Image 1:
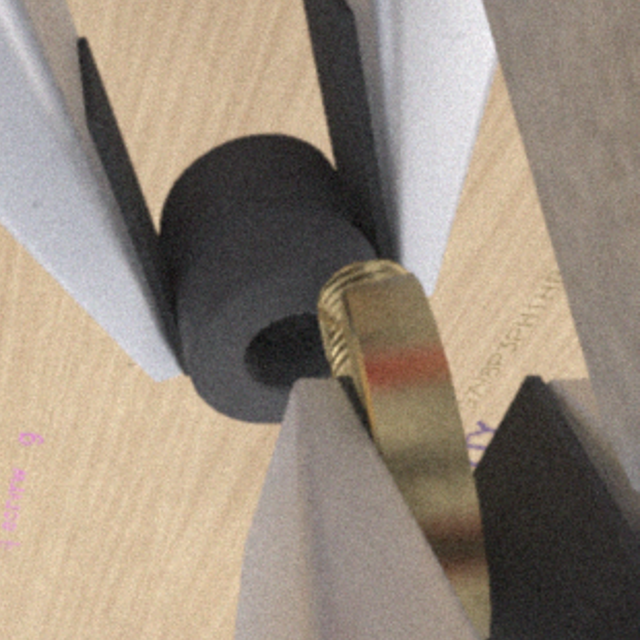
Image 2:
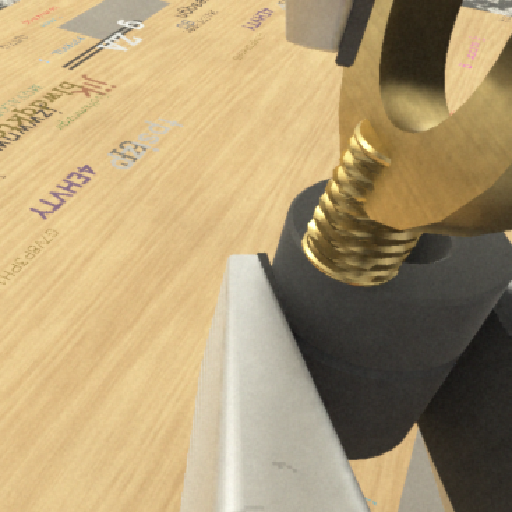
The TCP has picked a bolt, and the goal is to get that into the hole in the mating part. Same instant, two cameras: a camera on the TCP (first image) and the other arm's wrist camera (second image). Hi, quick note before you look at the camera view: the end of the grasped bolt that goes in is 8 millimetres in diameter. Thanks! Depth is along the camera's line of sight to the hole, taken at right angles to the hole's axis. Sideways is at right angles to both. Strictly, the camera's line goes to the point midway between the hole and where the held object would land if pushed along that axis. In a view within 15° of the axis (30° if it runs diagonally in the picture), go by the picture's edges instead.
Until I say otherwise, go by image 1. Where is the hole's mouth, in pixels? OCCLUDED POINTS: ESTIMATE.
(294, 354)

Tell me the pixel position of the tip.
(364, 295)

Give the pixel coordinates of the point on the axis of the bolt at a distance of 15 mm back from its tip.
(397, 421)

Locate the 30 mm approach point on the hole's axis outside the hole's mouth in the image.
(387, 633)

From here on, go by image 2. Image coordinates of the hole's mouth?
(398, 229)

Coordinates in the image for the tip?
(347, 256)

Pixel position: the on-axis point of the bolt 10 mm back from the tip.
(408, 147)

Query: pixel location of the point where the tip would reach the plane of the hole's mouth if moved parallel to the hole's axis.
(342, 267)

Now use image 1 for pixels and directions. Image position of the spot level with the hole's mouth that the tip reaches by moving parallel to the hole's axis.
(360, 286)

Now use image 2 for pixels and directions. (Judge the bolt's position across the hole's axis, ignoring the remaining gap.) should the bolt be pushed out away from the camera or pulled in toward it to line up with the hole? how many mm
pushed out away from the camera, 8 mm

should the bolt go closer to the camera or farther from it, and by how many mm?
farther from the camera, 8 mm

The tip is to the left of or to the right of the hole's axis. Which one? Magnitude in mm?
left, 3 mm

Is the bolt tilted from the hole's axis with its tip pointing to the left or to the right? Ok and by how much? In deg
left, 6 degrees
